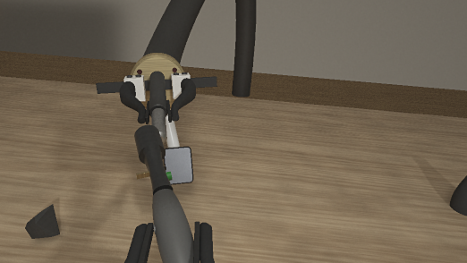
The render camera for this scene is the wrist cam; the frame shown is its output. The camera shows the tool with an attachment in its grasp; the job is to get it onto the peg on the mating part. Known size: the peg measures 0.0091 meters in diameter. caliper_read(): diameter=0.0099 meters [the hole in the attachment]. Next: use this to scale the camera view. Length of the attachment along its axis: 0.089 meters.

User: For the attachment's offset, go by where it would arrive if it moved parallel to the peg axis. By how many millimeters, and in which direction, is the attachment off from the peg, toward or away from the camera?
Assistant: 4.7 mm toward the camera
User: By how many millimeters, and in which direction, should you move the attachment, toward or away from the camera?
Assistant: 4.7 mm away from the camera
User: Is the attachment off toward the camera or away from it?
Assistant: toward
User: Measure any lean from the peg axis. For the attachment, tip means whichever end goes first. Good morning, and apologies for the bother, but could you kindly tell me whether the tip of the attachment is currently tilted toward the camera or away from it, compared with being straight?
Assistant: Toward
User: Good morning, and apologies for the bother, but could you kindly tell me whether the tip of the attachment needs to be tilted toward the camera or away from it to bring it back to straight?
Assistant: Away
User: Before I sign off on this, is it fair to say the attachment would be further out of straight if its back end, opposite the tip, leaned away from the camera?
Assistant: Yes
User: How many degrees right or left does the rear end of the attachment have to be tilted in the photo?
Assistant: 10.1° left.
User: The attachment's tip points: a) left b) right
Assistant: a
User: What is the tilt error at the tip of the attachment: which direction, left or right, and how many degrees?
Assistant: Left, 10.1°
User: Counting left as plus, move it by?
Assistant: -7.2 mm
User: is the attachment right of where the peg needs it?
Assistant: no
